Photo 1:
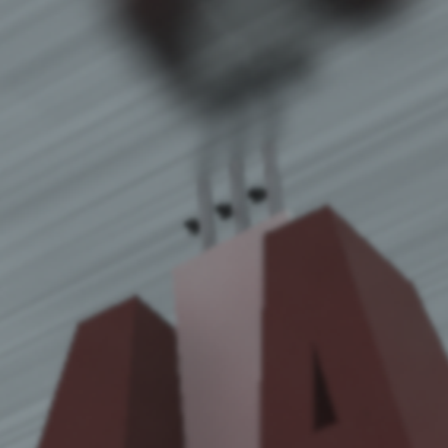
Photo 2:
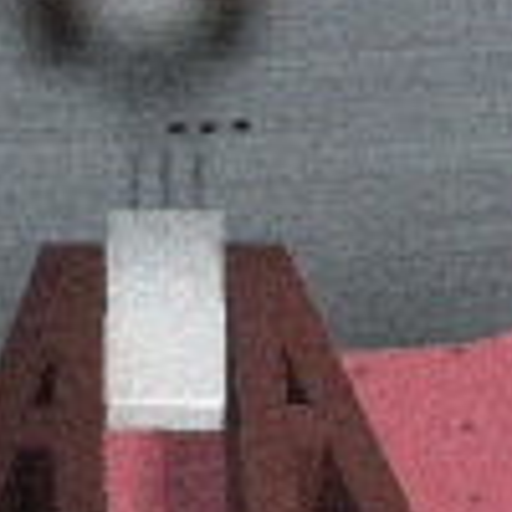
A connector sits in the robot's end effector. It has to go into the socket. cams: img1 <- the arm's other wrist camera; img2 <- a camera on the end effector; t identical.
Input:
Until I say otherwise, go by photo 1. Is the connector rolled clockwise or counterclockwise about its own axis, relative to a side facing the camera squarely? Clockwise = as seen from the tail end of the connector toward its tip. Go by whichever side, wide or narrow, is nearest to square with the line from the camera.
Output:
counterclockwise

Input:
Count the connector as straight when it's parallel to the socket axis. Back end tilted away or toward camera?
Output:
away

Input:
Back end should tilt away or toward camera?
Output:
toward

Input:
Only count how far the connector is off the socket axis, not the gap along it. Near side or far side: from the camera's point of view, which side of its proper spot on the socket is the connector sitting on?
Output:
Near side

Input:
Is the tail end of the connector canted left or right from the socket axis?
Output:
right

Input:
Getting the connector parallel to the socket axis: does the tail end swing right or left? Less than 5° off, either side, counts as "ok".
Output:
left
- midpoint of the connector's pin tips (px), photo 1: (236, 165)
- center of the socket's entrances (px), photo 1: (226, 211)
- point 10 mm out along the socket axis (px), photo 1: (220, 334)
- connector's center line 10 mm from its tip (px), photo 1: (250, 293)
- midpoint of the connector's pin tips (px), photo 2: (165, 159)
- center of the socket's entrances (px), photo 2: (208, 128)
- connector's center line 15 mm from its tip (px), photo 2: (164, 305)
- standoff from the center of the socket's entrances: 0.4 mm
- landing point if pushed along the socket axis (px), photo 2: (165, 155)
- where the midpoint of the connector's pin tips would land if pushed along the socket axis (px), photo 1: (236, 160)
